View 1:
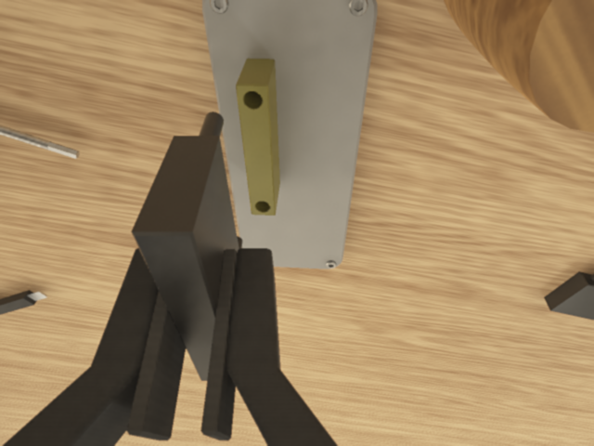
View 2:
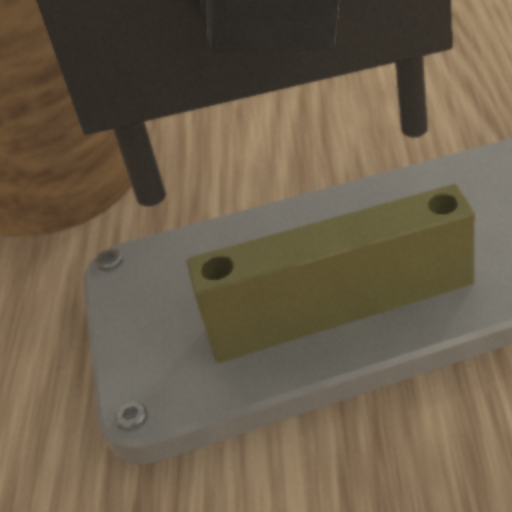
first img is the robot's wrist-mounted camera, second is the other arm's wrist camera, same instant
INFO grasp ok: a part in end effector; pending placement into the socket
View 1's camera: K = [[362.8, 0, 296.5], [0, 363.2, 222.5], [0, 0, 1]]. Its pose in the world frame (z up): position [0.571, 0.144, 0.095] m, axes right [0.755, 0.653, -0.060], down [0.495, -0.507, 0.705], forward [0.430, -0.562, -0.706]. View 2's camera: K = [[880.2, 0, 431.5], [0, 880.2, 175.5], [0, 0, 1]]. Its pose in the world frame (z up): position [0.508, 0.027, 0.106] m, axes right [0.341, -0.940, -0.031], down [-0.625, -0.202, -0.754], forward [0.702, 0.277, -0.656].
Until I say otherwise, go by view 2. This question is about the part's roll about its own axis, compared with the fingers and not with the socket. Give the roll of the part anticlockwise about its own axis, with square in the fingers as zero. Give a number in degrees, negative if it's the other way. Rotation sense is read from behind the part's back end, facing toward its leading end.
0

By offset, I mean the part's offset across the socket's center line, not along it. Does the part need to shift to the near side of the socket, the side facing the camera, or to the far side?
far

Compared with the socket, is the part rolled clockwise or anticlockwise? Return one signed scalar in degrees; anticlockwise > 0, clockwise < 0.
0

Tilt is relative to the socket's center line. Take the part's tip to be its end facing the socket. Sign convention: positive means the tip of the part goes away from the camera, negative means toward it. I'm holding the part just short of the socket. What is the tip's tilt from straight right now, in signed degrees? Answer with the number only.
-3

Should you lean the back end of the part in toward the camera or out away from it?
toward

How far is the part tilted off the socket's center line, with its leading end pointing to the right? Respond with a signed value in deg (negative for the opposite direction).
0

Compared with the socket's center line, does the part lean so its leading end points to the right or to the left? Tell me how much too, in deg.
0°

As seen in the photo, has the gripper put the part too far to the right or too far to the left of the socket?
It has put it too far to the left.

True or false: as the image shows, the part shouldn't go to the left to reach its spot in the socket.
True
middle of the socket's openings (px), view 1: (258, 160)
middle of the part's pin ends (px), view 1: (227, 187)
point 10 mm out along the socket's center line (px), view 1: (253, 180)
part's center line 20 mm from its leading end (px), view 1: (214, 245)
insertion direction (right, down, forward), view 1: [0.06, -0.71, 0.71]
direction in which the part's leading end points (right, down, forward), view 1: [0.00, -0.71, 0.71]
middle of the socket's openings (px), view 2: (333, 234)
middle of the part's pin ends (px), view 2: (288, 164)
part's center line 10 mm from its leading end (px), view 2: (277, 108)
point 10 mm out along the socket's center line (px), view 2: (327, 190)
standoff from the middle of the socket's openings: 21 mm
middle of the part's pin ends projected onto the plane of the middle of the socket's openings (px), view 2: (306, 264)
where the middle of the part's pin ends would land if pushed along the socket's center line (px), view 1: (240, 143)

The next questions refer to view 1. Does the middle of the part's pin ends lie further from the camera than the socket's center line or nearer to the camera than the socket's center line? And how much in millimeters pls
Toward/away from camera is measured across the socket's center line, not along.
nearer, 4 mm

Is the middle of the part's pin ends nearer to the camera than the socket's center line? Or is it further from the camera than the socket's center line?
nearer
